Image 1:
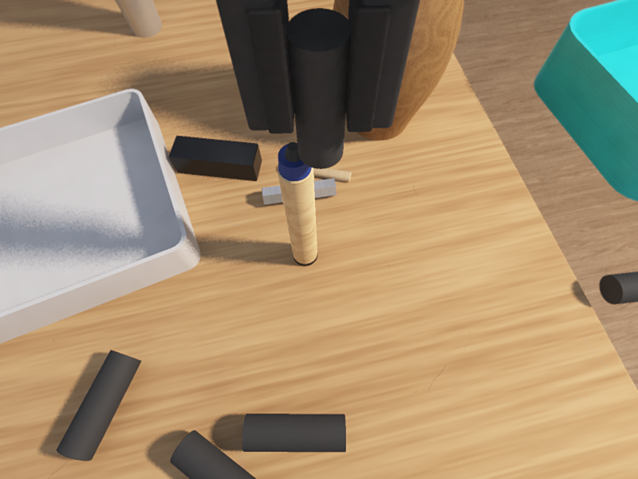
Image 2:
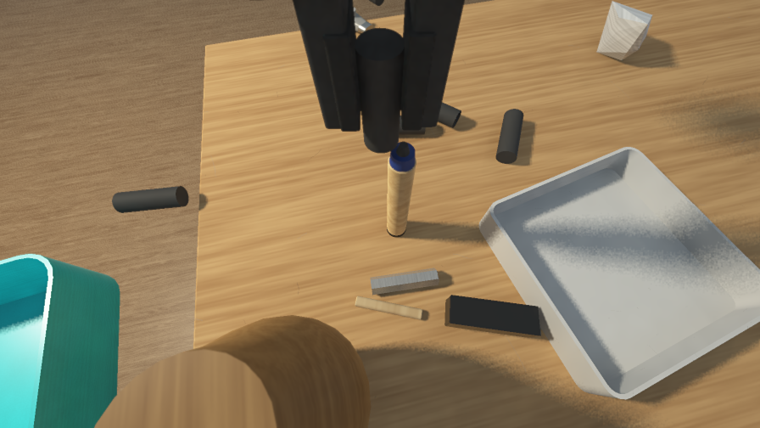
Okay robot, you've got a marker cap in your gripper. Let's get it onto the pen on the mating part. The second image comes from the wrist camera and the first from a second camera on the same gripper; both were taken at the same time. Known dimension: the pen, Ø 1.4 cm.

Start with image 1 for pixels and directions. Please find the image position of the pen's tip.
[292, 146]
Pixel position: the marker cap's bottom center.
[320, 150]
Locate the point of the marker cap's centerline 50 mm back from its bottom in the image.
[318, 31]
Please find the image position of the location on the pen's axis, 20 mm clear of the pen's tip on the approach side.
[287, 108]
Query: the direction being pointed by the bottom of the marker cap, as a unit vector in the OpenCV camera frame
[0.02, 0.43, 0.90]
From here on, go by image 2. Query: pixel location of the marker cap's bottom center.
[381, 139]
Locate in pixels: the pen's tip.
[403, 144]
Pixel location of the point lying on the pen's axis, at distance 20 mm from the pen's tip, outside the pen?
[406, 115]
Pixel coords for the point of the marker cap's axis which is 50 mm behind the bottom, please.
[379, 45]
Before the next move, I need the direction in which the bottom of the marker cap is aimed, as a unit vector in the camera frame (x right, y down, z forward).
[0.02, 0.43, 0.90]
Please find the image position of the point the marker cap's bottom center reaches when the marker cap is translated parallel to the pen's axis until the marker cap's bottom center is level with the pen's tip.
[381, 140]
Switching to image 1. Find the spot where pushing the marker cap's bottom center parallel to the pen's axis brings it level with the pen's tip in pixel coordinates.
[320, 151]
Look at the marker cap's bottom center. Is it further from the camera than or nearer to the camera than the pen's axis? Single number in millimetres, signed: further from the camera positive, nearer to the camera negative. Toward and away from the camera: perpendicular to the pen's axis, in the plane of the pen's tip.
-3.6
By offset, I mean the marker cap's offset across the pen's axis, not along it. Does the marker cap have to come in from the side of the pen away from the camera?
No
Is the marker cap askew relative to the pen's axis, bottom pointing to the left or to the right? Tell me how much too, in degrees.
0°
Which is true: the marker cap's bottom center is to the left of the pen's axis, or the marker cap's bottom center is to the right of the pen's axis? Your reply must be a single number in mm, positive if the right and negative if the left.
10.8
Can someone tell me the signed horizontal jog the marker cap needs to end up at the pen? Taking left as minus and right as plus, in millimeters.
-10.8 mm
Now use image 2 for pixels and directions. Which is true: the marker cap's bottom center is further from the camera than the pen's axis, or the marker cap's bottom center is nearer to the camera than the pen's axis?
Further
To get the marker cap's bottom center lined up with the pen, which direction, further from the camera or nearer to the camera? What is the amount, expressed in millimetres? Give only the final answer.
Nearer, 2.4 mm
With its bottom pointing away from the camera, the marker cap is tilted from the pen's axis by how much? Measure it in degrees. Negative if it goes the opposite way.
0
